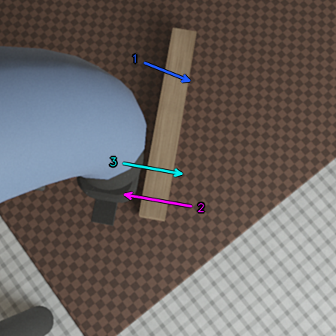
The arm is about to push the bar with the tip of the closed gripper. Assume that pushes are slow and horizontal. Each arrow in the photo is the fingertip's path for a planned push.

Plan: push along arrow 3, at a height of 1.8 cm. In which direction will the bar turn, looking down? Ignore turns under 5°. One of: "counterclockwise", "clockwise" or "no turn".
counterclockwise
